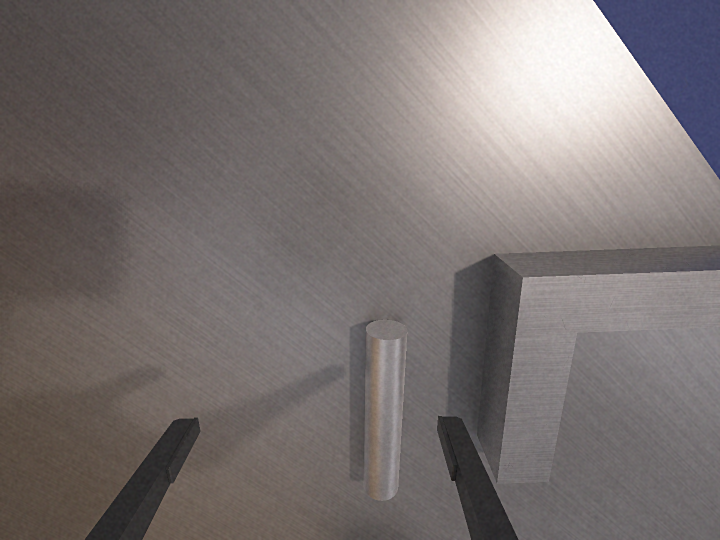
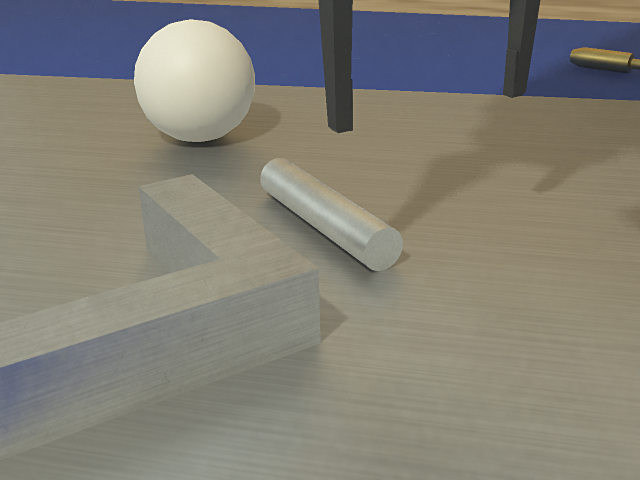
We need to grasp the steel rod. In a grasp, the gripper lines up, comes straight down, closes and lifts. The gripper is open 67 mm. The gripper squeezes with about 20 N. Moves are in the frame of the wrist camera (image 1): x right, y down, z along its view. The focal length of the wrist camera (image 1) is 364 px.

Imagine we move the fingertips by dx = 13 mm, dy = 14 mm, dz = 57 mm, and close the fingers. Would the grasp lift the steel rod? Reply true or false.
true

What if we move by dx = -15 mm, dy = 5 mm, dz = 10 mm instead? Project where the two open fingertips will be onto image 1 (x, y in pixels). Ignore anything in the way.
[167, 426] and [383, 424]

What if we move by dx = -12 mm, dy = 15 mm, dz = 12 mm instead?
[179, 456] and [392, 454]

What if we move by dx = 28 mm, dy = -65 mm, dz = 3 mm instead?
[300, 196] and [530, 196]

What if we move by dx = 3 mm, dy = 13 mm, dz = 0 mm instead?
[208, 470] and [446, 468]
